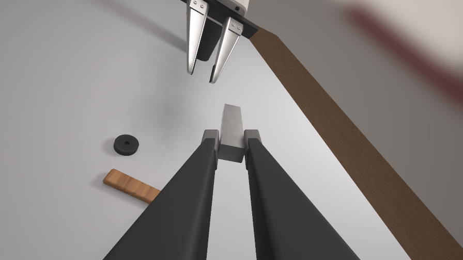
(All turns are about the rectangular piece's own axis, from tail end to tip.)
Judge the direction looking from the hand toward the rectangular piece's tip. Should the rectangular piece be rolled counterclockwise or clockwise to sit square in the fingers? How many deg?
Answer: Counterclockwise, 13°
